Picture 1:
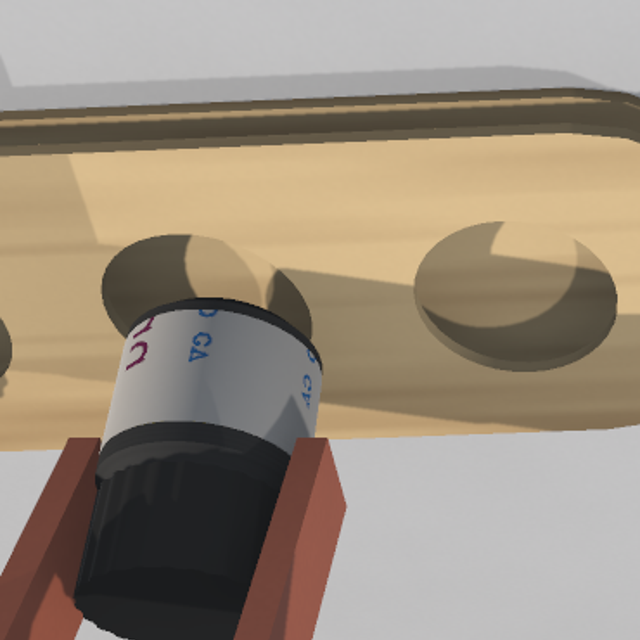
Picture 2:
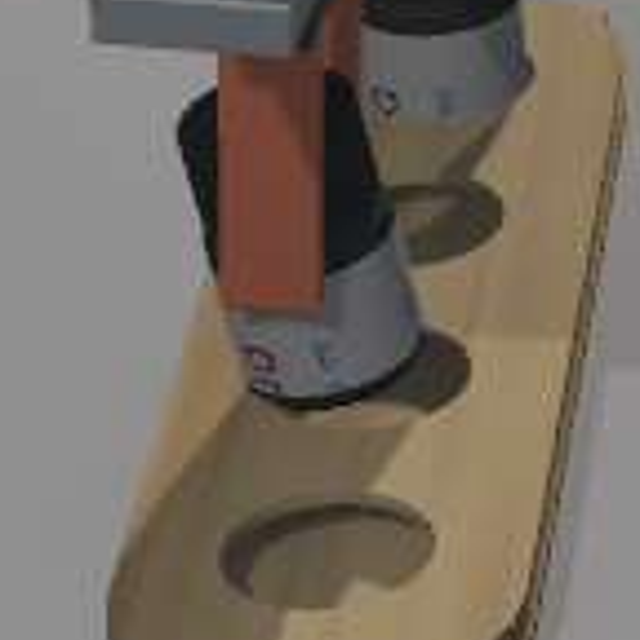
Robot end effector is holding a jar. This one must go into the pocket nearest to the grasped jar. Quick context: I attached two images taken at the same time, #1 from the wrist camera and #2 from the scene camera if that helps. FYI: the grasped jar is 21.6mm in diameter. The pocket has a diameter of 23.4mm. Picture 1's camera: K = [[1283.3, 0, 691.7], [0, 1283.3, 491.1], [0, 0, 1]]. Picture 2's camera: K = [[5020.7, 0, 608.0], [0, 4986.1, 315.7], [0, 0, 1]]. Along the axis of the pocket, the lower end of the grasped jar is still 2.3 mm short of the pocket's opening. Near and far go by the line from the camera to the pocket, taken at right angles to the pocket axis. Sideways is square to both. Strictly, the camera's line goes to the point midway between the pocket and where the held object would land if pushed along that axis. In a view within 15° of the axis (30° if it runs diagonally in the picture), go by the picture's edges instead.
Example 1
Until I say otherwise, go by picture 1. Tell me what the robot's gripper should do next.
Swing the jar's back end 5 degrees left and 7 degrees to the near side, pivoting on its leading end. Shift the jar 3 mm left and 2 mm to the near side. Then push it straight in.
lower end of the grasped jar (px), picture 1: x=228, y=345
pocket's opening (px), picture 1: x=208, y=313
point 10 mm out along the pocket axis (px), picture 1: x=188, y=375
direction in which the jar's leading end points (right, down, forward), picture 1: [-0.04, -0.86, 0.51]
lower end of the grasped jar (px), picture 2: x=339, y=367
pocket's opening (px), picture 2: x=369, y=375
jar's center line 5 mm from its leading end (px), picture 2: x=329, y=331
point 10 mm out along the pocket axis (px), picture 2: x=361, y=301
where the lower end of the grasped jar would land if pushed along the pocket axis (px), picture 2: x=341, y=384
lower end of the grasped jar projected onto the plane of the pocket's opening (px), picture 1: x=233, y=331
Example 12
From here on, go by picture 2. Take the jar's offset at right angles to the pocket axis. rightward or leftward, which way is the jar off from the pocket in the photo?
leftward
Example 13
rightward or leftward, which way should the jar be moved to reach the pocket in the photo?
rightward
